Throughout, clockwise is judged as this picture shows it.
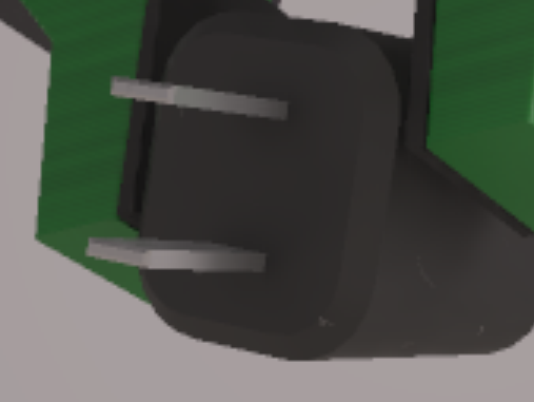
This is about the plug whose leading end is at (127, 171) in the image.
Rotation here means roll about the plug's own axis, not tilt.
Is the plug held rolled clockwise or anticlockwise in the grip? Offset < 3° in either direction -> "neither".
clockwise
